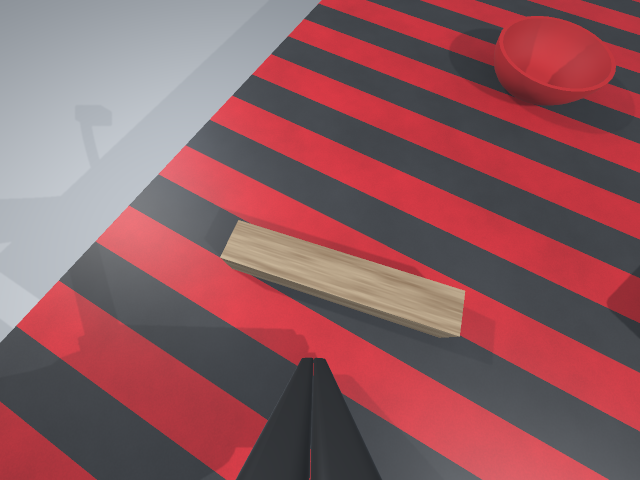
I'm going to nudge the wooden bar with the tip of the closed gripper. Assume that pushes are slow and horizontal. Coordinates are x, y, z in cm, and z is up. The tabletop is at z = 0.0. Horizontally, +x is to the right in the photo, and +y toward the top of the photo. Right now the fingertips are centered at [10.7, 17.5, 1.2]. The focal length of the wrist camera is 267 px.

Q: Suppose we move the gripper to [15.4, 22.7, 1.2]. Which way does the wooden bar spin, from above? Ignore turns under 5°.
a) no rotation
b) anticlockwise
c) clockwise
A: b
